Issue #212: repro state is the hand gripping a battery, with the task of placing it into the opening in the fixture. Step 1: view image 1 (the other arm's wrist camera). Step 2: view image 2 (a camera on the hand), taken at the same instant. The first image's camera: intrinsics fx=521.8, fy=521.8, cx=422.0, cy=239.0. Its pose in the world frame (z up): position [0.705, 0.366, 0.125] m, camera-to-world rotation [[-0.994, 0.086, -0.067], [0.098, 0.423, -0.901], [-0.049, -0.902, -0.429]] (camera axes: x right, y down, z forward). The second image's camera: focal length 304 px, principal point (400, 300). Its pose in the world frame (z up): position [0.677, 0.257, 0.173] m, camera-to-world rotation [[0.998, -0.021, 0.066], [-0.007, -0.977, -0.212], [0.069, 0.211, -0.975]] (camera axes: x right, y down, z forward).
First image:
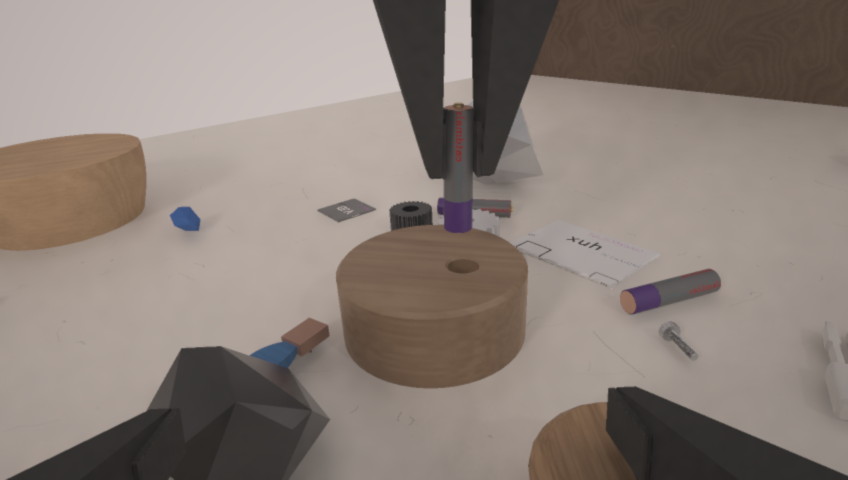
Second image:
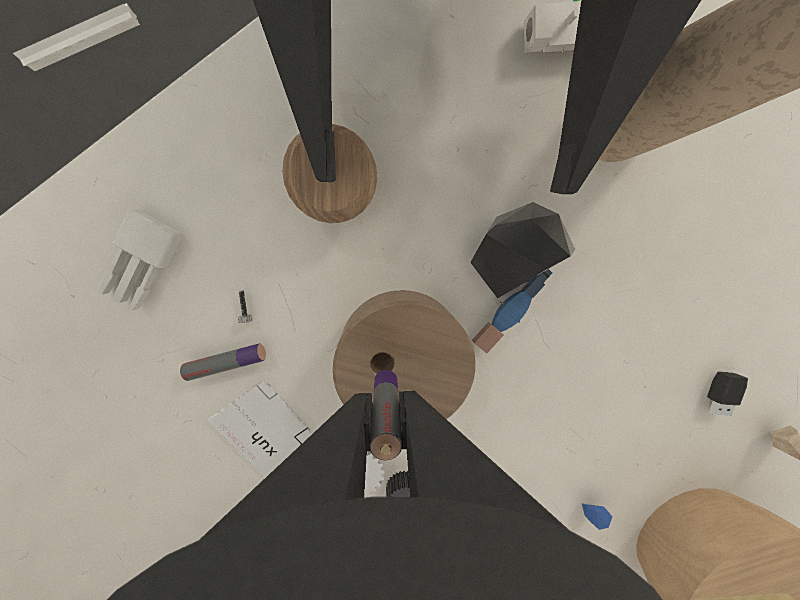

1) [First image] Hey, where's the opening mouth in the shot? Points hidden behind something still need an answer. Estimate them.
(462, 264)
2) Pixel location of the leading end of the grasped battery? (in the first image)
(458, 228)
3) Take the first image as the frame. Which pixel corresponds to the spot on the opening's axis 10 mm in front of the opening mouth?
(462, 240)
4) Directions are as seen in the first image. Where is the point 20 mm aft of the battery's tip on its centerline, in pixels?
(458, 176)
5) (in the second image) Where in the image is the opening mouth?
(382, 364)
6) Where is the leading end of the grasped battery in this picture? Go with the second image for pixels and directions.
(385, 380)
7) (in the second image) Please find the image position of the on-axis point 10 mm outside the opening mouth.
(382, 373)
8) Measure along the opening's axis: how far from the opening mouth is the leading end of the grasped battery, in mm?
14.9 mm
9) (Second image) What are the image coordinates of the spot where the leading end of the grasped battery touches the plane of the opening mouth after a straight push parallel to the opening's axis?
(385, 366)
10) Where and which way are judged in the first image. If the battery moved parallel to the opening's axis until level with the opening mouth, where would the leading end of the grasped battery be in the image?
(458, 263)
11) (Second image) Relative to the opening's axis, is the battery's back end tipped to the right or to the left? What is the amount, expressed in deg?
1 deg left
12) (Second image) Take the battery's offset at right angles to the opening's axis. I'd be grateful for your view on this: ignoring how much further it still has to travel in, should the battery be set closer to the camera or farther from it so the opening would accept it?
closer
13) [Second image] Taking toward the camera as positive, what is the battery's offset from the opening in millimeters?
-1.0 mm
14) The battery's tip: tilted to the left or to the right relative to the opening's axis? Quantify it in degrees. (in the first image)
1 deg left
